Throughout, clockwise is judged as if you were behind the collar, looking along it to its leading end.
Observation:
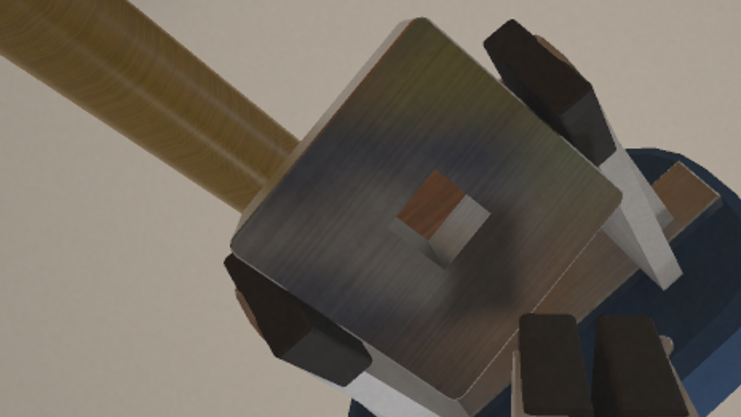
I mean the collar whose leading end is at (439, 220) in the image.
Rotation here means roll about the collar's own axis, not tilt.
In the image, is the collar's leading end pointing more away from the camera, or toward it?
toward

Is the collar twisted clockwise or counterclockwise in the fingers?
clockwise

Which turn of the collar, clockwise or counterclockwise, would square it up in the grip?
counterclockwise
